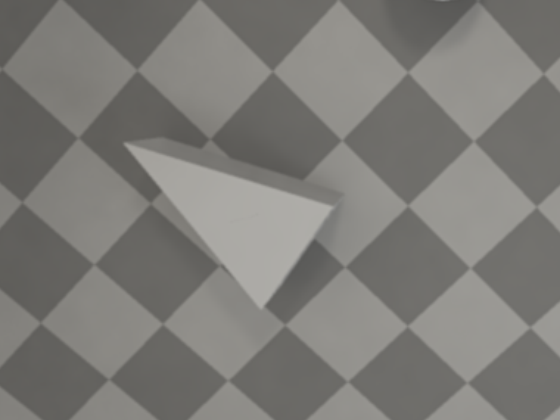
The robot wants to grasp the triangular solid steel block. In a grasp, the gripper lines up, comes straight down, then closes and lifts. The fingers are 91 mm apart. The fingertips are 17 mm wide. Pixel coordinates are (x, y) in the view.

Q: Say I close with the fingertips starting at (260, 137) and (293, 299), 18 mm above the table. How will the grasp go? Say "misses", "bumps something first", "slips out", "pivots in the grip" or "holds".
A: slips out
